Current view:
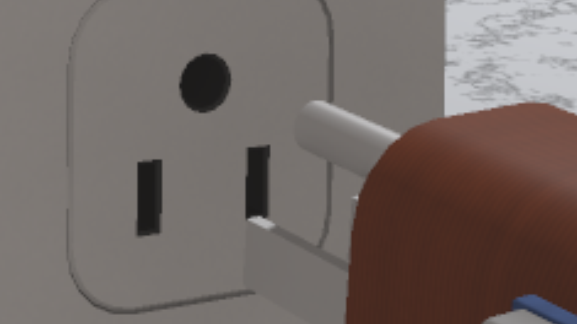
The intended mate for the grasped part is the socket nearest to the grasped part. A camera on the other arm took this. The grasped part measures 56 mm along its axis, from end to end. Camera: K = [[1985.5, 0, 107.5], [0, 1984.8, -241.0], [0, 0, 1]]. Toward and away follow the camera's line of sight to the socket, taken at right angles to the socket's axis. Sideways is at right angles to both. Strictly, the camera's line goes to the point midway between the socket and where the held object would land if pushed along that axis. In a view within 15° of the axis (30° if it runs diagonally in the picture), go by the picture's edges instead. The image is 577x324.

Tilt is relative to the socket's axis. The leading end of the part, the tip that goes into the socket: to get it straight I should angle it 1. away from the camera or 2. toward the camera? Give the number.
1
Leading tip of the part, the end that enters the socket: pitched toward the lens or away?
Toward the lens
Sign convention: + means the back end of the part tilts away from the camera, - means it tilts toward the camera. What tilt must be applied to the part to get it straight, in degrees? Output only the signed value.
-9
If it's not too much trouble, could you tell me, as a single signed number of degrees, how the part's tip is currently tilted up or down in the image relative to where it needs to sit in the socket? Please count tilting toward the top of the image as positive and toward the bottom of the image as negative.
+2°
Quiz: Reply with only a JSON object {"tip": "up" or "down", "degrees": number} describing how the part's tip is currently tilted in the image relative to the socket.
{"tip": "up", "degrees": 2}
